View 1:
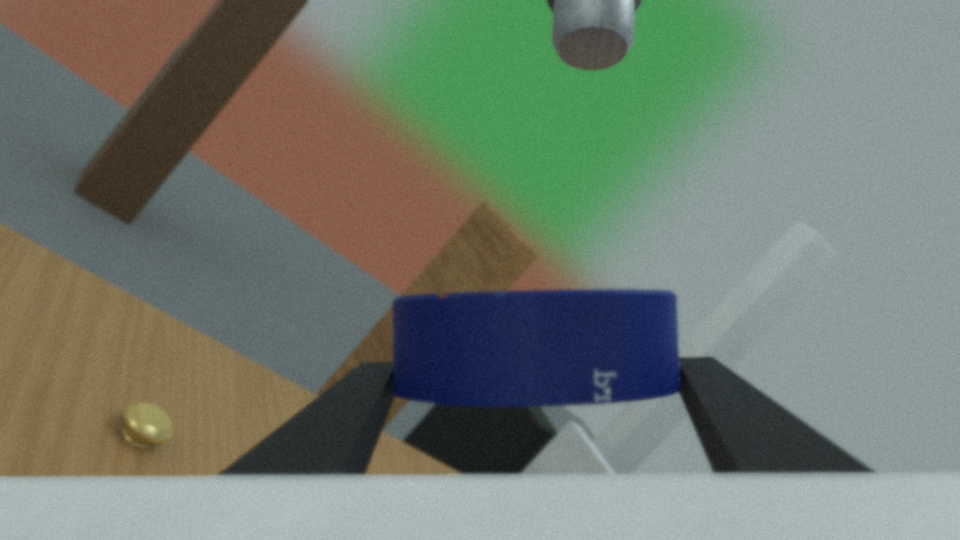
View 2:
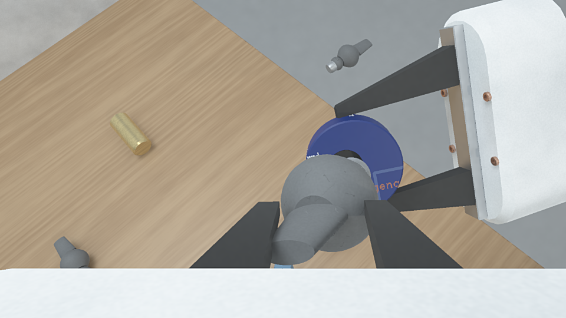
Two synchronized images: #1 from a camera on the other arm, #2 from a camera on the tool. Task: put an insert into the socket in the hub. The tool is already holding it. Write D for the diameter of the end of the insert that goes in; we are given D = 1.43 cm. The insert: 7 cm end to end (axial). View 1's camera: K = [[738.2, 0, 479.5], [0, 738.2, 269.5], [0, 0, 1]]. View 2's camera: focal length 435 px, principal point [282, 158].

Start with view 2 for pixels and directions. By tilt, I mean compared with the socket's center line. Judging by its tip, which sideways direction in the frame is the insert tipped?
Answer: Right
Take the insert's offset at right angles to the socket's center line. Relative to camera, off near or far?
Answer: Near
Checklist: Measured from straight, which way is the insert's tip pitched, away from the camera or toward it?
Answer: The tip is pitched 5° away from the camera.
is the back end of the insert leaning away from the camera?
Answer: no
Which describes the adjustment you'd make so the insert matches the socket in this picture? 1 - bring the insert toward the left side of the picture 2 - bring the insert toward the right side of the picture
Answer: 1
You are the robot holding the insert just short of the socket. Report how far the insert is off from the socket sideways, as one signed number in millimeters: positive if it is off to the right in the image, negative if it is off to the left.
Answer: +2.4 mm
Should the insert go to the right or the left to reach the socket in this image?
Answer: The left
